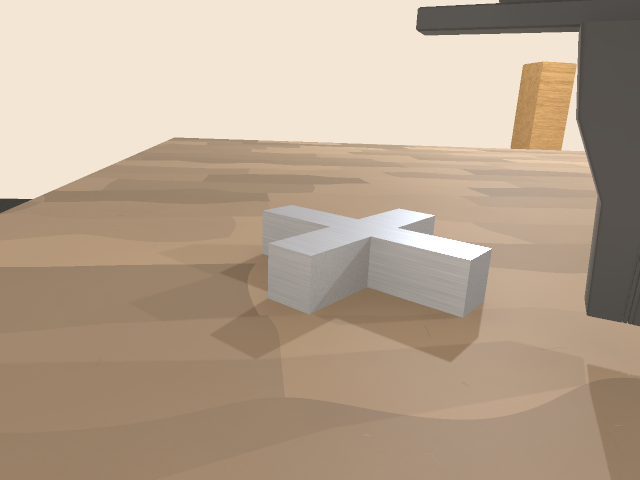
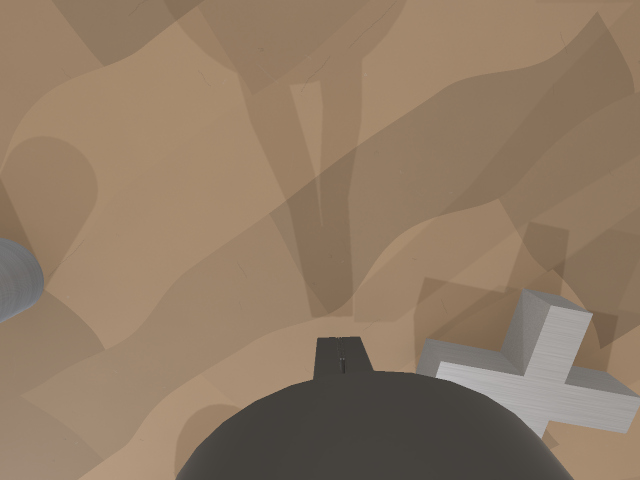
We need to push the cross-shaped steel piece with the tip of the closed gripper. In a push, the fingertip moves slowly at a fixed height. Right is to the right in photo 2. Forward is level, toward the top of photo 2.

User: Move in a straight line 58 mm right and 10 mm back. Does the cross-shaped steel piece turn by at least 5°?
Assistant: No.
